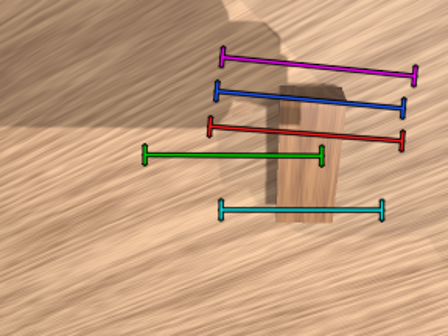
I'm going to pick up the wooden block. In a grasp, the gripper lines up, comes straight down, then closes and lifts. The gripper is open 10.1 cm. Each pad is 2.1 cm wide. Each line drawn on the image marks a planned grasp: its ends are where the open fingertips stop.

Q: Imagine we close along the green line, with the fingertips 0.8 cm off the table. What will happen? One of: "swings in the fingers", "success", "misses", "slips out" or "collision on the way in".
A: collision on the way in
